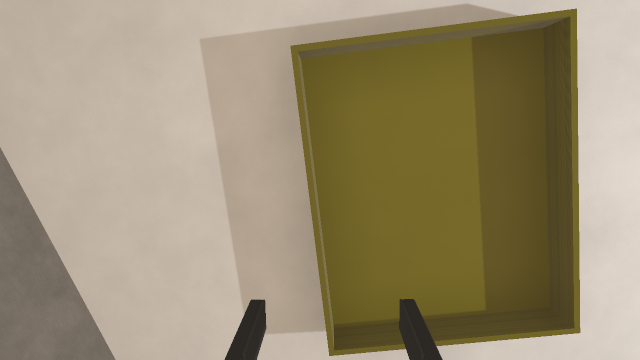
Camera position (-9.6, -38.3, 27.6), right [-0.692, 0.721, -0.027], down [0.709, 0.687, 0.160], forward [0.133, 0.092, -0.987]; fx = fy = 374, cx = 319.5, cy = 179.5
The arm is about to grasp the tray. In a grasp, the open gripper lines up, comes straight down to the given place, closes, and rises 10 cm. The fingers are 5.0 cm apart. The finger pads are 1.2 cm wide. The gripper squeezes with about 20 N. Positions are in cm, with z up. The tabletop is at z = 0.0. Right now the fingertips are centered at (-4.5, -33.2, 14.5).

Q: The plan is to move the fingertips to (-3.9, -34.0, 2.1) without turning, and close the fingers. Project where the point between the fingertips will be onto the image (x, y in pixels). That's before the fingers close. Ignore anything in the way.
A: (317, 220)

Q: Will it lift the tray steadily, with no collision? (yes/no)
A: yes

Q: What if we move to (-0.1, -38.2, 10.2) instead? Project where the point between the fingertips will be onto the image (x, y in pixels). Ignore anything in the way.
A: (197, 262)

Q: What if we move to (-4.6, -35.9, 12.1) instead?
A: (288, 241)

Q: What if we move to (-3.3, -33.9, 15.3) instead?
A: (297, 332)
